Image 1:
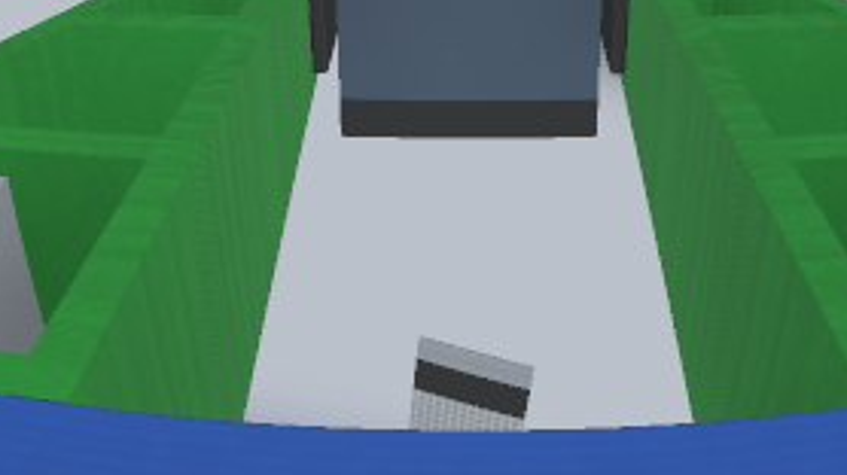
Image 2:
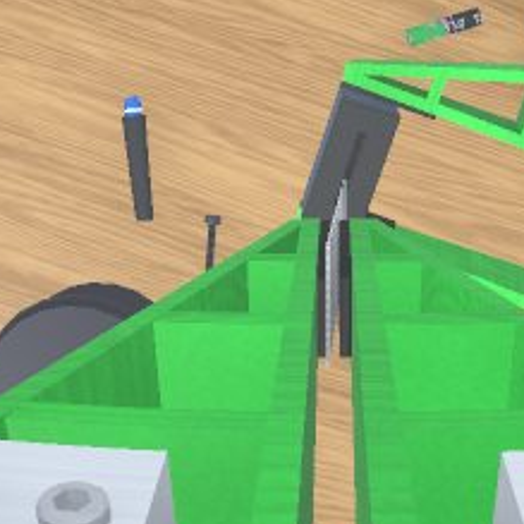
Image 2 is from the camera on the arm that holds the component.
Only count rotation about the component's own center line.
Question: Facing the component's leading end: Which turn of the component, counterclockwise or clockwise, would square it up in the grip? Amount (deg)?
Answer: 0.2° clockwise
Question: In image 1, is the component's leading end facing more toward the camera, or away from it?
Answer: Toward
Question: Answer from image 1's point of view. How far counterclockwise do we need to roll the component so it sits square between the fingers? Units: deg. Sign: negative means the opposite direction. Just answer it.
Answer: -0.2
